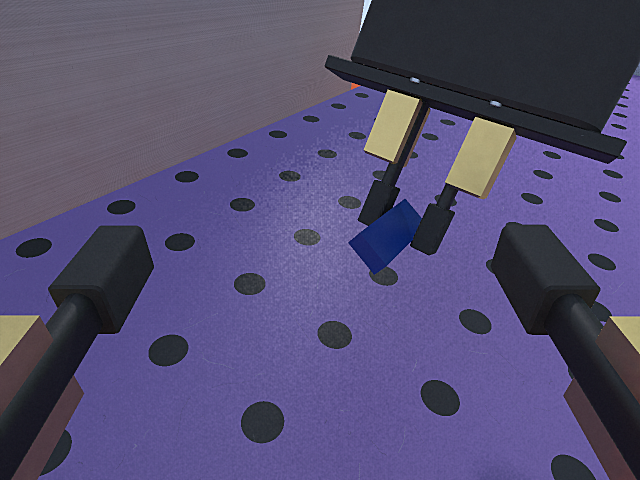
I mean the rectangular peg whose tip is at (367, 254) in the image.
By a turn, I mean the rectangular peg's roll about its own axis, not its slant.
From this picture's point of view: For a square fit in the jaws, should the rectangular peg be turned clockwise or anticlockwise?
anticlockwise
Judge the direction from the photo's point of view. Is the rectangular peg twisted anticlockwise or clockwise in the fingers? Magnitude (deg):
clockwise, 30 degrees
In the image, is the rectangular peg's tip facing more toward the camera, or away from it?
toward
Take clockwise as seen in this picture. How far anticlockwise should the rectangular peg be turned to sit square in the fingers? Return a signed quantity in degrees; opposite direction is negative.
30
